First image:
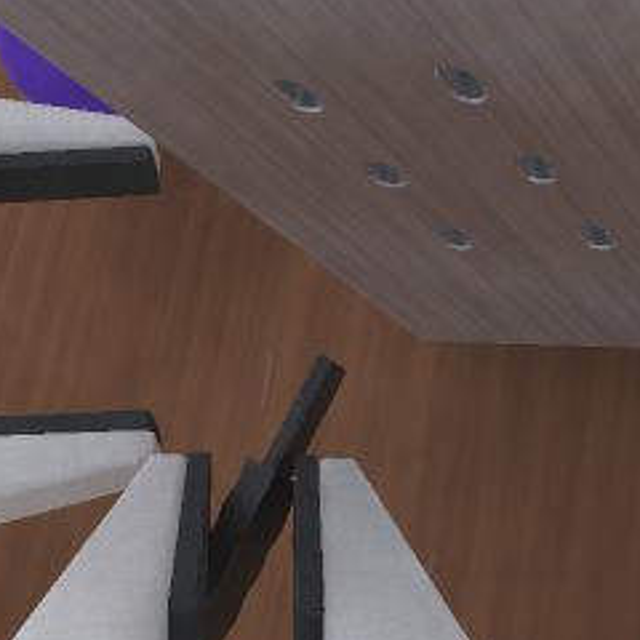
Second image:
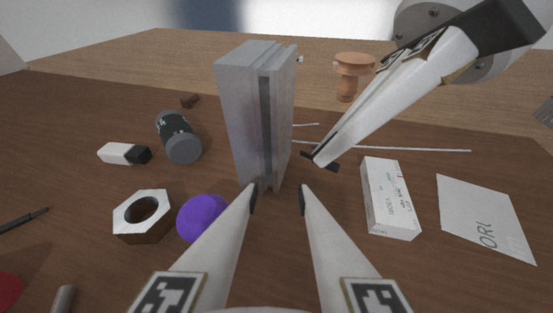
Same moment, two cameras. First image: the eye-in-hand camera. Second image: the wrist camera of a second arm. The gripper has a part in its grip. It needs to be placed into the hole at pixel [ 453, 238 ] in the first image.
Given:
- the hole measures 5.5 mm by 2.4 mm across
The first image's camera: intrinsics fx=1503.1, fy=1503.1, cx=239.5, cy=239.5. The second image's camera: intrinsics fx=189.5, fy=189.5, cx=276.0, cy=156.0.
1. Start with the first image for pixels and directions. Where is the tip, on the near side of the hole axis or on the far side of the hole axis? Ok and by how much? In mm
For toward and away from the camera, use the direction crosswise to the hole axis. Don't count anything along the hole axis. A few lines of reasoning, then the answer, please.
The first image: tip at [333, 362], hole at [453, 238]
The second image: tip at [300, 152], hole at [283, 150]
Let g be the gap along the axis, d the offset away from the first image's camera, and s the offset to the right in the first image
s ≈ -9.2 mm
In the first image it looks 12.8 mm out along the axis: 0.95 g + 0.33 d + 0.01 s = 12.8
In the second image it looks -1.1 mm across the axis (down is positive): 0.97 d - 0.26 s = -1.1
Solving: g = 14.8 mm, d = -3.6 mm
So: Near side, 3.6 mm

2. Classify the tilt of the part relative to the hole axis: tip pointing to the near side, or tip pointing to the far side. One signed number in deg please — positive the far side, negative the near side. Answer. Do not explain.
-9

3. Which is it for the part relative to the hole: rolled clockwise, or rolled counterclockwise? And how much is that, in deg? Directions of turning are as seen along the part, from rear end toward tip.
Clockwise, 7°

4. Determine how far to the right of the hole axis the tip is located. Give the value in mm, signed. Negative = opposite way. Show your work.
Tip at [333, 362], hole at [453, 238]
Gap along the axis ≈ 14.9 mm
Pushed straight in, it lands at [358, 211]
Its miss has a component of 97.5 px left
Scale that way ≈ 10.55 px/mm
Offset = 97.5 / 10.55 = 9.2 mm
So: -9.2

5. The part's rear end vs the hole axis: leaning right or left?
Left

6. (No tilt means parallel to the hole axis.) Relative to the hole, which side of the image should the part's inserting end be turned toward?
Left

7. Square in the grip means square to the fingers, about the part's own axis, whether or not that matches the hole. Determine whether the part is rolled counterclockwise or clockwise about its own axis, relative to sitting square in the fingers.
Counterclockwise
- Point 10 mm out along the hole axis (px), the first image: [438, 338]
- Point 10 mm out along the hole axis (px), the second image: [295, 153]
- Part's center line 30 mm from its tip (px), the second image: [336, 168]
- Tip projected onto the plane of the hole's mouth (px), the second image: [282, 149]

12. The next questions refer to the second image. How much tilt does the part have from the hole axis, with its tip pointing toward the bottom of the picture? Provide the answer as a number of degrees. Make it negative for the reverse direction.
-13
